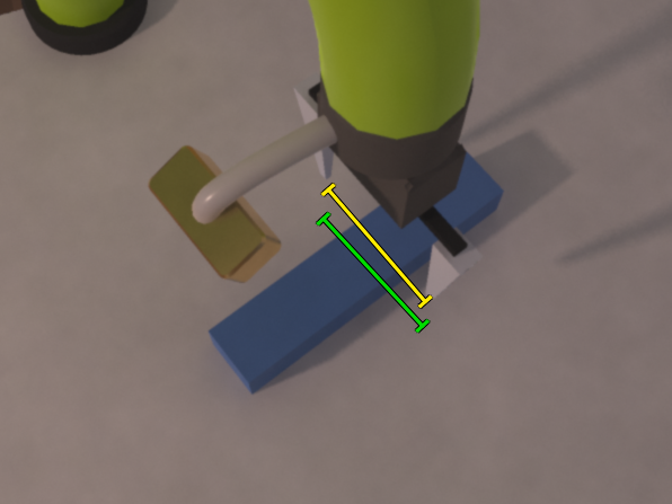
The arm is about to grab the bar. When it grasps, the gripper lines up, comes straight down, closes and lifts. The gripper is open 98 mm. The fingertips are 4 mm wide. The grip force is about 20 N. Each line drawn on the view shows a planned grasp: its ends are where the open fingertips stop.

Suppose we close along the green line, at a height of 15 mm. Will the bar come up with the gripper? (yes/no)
yes
